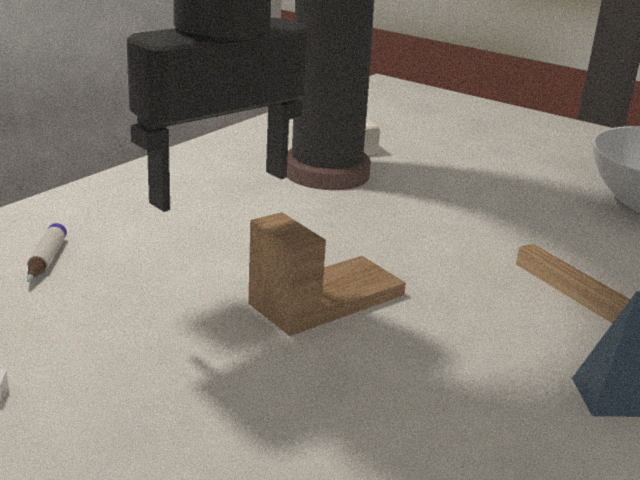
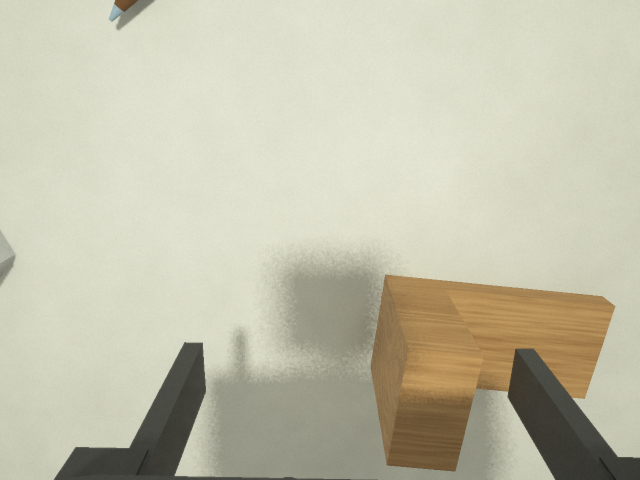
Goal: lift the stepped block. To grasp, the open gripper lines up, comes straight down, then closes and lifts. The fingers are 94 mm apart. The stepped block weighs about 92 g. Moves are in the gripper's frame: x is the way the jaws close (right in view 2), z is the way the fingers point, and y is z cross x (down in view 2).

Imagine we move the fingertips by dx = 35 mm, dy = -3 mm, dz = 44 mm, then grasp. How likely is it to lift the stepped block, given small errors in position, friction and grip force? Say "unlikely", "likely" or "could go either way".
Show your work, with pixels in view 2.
Open fingertips: [320, 295] and [559, 300]
Their height above the table: 50 mm
Way in: clear.
Between the pads: nothing. They close 3 mm to the side of it.
Answer: unlikely
